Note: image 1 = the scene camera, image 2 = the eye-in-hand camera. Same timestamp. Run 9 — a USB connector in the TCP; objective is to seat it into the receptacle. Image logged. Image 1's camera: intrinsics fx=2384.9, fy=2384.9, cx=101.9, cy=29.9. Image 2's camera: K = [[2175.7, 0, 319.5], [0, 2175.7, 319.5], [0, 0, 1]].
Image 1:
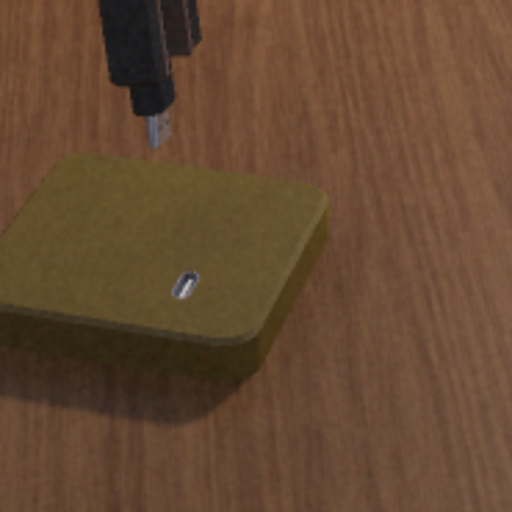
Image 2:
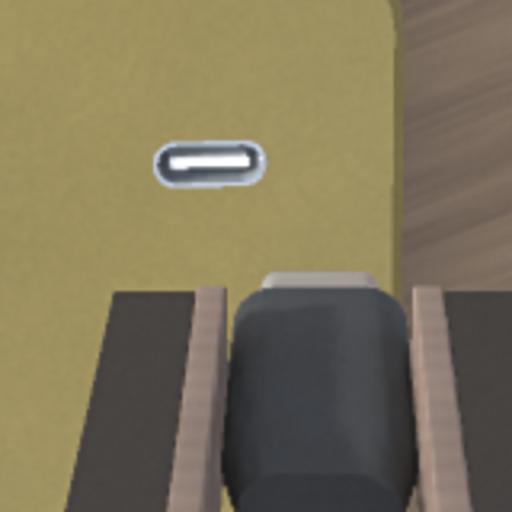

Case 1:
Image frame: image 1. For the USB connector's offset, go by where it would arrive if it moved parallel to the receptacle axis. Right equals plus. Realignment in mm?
3.6 mm
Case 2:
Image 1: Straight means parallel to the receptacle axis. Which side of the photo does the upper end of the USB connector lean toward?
The left.
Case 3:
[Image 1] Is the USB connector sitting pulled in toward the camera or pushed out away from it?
Pulled in toward the camera, 3.1 mm.
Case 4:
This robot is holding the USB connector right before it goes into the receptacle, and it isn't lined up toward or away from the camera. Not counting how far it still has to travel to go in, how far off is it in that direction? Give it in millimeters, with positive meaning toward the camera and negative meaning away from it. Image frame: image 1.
+3.1 mm
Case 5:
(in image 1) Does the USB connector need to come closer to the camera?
No.
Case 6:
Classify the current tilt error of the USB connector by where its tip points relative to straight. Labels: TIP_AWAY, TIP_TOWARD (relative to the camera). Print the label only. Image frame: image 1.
TIP_TOWARD
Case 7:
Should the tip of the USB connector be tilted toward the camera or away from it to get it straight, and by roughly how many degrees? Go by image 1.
Away from the camera, 11°
